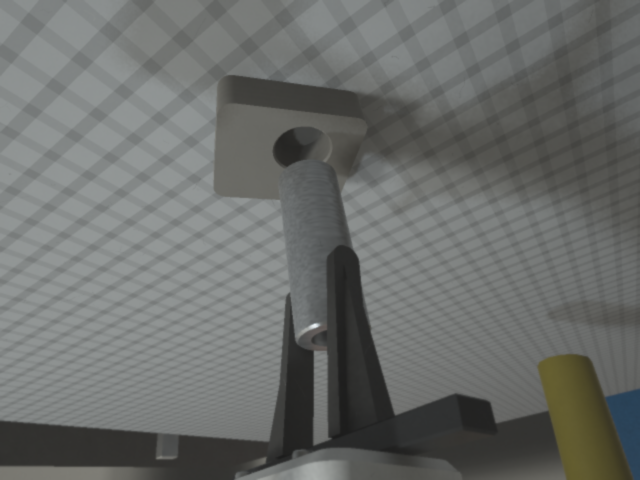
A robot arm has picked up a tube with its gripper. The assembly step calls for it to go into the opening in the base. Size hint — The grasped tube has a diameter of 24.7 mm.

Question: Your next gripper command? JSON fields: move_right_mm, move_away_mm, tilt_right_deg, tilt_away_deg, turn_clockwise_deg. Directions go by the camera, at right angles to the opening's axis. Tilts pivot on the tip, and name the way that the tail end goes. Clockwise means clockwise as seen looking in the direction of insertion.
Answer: {"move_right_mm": 0.1, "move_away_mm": 0.1, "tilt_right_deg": 0, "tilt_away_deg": 0, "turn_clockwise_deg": 0}
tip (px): (307, 181)
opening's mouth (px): (302, 150)
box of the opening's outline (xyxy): [274, 127, 330, 170]
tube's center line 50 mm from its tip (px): (325, 286)
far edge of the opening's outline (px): (306, 170)
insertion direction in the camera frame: [-0.14, -0.81, 0.57]
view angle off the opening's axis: 43 degrees
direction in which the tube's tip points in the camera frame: [-0.14, -0.81, 0.57]
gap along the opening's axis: 0.0190 m
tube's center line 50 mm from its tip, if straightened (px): (325, 286)
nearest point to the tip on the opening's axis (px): (308, 181)
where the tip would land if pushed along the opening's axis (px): (302, 150)
